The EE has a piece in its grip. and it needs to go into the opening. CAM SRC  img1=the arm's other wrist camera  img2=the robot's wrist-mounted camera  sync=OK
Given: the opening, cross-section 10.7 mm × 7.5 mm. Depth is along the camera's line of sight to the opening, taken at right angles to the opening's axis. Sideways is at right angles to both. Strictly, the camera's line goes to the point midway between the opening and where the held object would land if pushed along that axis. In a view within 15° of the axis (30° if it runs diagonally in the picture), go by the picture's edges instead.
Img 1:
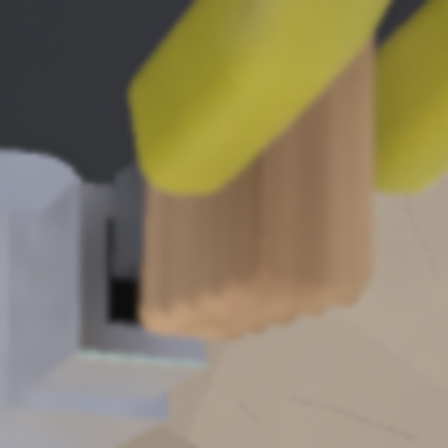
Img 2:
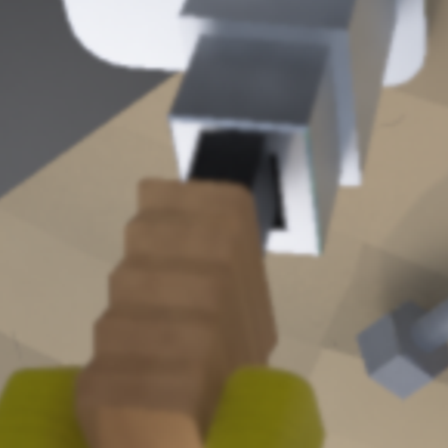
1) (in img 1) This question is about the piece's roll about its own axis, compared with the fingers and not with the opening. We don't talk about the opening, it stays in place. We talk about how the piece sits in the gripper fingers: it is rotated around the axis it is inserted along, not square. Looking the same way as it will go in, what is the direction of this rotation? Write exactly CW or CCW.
CW

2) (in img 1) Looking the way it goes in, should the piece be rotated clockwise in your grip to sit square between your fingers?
No

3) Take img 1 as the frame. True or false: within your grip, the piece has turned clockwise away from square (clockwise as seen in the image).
True

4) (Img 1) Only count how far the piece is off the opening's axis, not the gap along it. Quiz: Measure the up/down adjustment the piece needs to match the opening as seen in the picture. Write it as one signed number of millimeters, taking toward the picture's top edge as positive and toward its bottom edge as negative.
-4.1 mm

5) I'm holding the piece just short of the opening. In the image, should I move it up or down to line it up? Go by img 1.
down

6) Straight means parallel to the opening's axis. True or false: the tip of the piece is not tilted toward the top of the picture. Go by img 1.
False
